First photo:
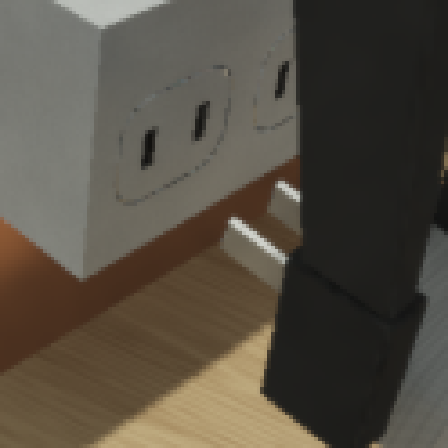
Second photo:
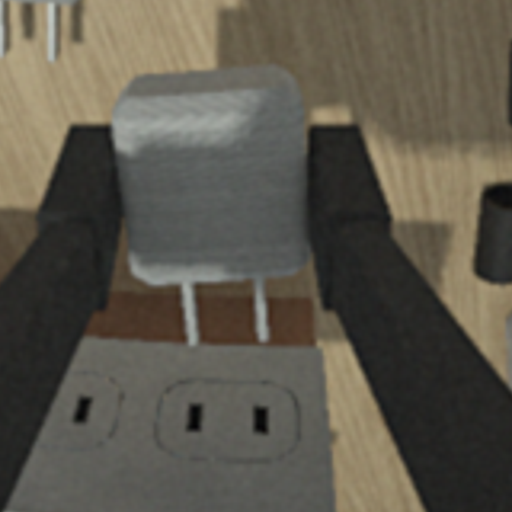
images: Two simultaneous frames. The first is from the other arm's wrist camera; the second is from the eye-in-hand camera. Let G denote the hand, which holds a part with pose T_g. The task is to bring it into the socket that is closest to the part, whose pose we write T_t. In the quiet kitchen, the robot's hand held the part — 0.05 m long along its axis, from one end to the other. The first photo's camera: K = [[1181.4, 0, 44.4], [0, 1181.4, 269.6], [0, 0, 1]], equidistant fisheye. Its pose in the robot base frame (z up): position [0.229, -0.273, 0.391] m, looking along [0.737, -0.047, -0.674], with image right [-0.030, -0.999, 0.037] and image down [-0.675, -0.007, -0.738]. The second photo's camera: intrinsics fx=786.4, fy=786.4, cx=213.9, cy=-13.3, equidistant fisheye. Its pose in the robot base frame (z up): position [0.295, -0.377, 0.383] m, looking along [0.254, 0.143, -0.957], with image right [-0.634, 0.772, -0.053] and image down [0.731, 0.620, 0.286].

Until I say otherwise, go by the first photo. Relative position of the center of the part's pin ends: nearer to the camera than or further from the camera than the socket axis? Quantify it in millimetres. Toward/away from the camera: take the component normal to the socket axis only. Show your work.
The first photo: tip at [250, 213], socket at [175, 135]
The second photo: tip at [228, 335], socket at [227, 418]
Let g be the gap along the axis, d the offset away from the first photo's camera, and s the offset downward in the first photo
s ≈ 3.9 mm
In the first photo it looks 17.2 mm out along the axis: 0.85 g + 0.52 d - 0.01 s = 17.2
In the second photo it looks -0.2 mm across the axis (right is positive): -0.71 d + 0.71 s = -0.2
Solving: g = 17.7 mm, d = 4.2 mm
Answer: Further, 4.2 mm
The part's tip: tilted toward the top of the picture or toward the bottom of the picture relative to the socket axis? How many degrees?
Up, 2°
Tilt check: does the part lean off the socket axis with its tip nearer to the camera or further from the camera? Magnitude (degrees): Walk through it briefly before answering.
If it were straight, the part would be seen about 64° from end-on
It's seen about 73° from end-on
Its back end leans 73 - 64 = 9° further from the camera, so its tip points nearer to the camera
Answer: Nearer, 9°
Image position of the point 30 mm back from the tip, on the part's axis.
[395, 323]
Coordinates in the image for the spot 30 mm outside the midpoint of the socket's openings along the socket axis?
[312, 226]
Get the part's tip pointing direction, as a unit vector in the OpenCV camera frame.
[-0.71, -0.59, 0.39]
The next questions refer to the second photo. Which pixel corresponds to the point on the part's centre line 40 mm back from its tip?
[210, 136]
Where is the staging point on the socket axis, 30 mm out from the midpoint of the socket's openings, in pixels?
[229, 304]
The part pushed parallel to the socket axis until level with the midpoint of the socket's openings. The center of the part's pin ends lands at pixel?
[227, 398]
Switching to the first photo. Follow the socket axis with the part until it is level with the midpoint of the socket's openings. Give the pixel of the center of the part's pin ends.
[173, 161]
